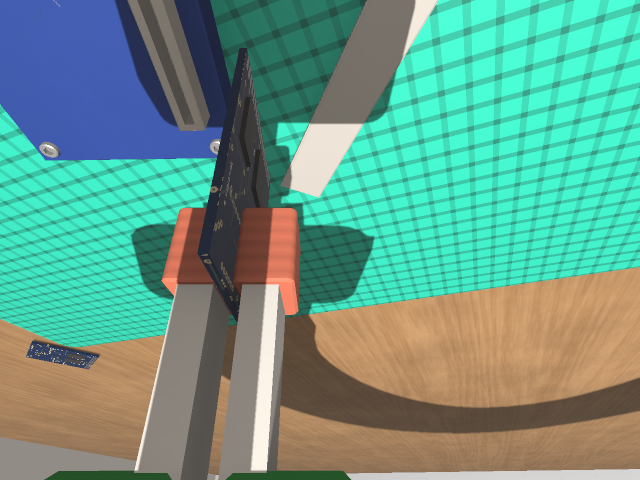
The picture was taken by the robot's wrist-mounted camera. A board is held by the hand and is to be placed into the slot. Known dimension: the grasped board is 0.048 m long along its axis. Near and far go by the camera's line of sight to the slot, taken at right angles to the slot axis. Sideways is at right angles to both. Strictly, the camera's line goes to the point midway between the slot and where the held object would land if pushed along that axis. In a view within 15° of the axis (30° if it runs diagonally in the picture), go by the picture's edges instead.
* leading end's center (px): (257, 127)
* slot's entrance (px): (161, 48)
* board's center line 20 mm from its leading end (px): (249, 189)
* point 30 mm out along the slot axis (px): (117, 124)
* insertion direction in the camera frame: [0.02, -0.79, 0.61]
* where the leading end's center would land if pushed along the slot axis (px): (262, 102)
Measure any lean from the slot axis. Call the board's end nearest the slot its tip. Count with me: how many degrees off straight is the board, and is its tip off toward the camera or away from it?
4 degrees, toward the camera.
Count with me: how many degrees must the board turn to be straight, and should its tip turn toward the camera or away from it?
4 degrees, away from the camera.
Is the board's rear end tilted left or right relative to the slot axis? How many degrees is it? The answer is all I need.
right, 4 degrees
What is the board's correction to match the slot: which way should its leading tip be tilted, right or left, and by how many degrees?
Right, 4 degrees
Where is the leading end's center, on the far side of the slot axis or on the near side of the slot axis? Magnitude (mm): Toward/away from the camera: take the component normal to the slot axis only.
far side, 0.8 mm
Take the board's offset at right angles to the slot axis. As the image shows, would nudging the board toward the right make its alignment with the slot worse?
Yes
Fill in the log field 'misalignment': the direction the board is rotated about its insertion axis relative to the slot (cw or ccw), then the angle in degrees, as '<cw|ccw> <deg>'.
cw 2
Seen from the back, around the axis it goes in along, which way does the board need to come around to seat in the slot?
Counterclockwise
